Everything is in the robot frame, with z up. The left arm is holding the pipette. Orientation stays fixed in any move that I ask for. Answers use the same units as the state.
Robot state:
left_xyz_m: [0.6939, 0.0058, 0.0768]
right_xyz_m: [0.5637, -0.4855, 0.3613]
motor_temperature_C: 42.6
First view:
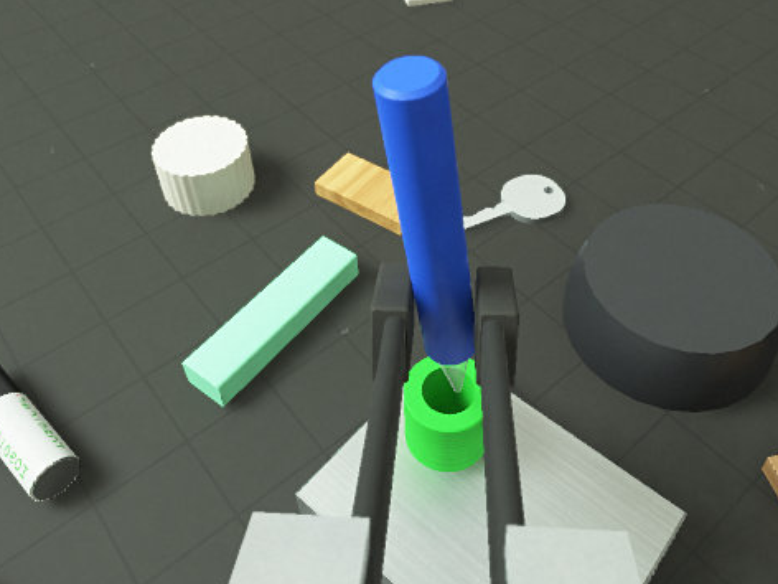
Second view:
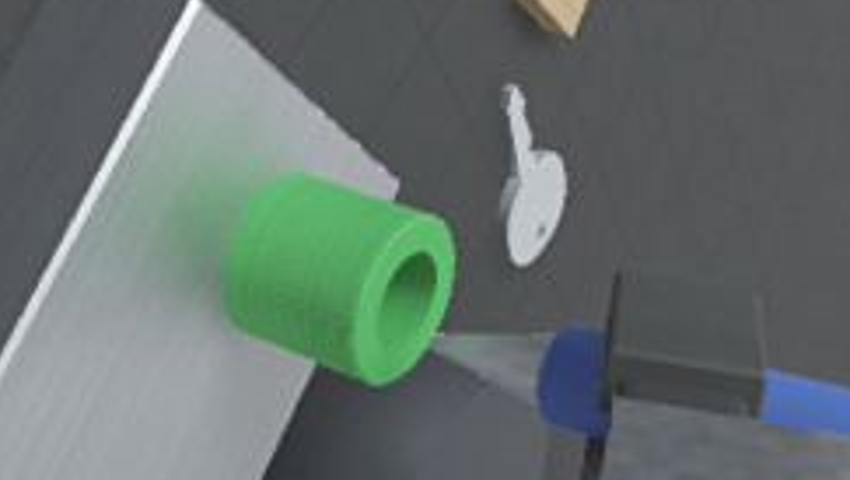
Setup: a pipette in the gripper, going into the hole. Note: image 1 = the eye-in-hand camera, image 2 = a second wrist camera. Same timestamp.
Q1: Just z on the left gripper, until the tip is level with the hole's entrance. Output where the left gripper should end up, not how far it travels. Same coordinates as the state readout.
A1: [0.6939, 0.0058, 0.0711]
